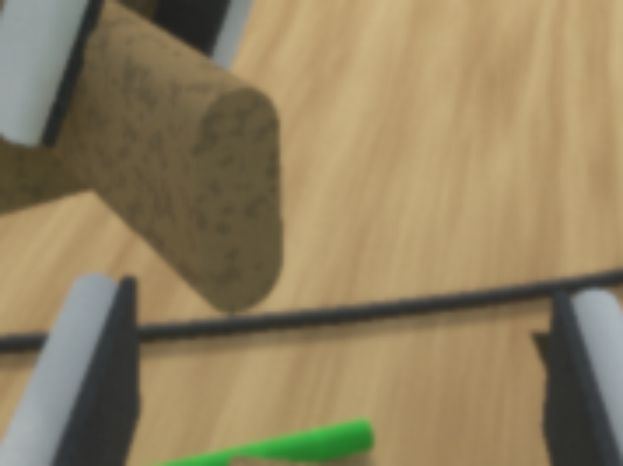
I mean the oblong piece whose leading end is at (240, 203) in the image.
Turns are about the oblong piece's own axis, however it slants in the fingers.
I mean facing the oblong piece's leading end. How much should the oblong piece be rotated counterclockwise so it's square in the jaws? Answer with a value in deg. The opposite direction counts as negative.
-25
